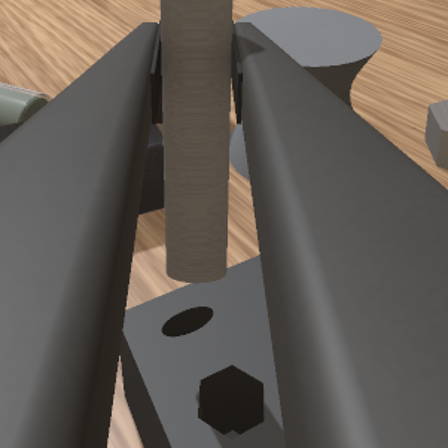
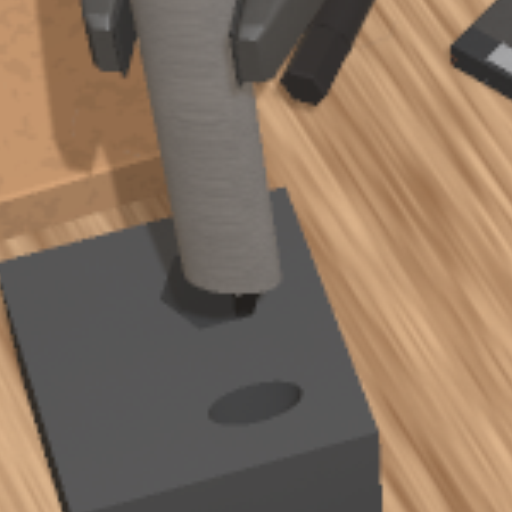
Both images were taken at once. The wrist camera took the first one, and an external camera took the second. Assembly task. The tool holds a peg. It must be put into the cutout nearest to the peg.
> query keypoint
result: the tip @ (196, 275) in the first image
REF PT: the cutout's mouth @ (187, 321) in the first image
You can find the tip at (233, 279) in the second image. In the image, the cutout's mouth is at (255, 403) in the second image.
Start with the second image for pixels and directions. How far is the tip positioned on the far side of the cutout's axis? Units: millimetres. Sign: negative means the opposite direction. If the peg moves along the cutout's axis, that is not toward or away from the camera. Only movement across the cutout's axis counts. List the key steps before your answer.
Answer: The second image: tip at (233, 279), cutout at (255, 403)
The first image: tip at (196, 275), cutout at (187, 321)
Let g be the gap along the axis, d the offset away from the second image's camera, and s the offset to the right in the second image
s ≈ -1.0 mm
In the second image it looks 16.1 mm out along the axis: 0.57 g + 0.82 d = 16.1
In the first image it looks 8.3 mm out along the axis: 0.66 g - 0.74 d - 0.15 s = 8.3
Solving: g = 19.3 mm, d = 6.2 mm
Answer: 6.2
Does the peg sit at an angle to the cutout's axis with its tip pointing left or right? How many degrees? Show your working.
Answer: Tip at (233, 279)
50 mm back along its center line: (188, 17)
If it were straight, that would be at (203, 13)
The difference has a component of 15.7 px left
At about 8.82 px/mm, that's 15.7 / 8.82 = 1.8 mm
Its top leans asin(1.8 / 50) = 2° that way, so its tip points right
Answer: right, 2°
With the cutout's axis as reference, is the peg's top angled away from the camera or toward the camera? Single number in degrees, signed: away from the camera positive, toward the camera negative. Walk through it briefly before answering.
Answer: Tip at (233, 279)
50 mm back along its center line: (188, 17)
If it were straight, that would be at (203, 13)
The difference has a component of 2.2 px toward the camera
At about 6.61 px/mm, that's 2.2 / 6.61 = 0.3 mm
Its top leans asin(0.3 / 50) = 0° that way
Answer: 0
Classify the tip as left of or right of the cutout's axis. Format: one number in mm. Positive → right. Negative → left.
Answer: -1.0
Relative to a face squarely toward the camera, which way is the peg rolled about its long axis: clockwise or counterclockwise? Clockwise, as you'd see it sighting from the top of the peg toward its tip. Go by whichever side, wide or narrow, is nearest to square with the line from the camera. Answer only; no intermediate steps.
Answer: clockwise
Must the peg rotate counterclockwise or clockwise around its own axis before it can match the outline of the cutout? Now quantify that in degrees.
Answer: counterclockwise, 26°
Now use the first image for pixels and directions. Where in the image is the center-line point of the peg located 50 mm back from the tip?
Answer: (196, 59)
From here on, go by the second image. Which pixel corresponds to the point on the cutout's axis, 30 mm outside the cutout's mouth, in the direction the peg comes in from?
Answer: (240, 266)
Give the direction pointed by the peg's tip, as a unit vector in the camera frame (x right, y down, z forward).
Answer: [0.07, 0.51, 0.86]
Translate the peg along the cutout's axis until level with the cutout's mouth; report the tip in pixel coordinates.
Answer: (243, 366)
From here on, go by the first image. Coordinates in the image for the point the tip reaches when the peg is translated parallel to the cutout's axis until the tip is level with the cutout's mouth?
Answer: (199, 343)
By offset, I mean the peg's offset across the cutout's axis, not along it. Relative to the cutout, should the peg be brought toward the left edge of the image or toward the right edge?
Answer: It should be brought toward the left edge.
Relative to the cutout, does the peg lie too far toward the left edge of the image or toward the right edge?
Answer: It lies too far toward the right edge.
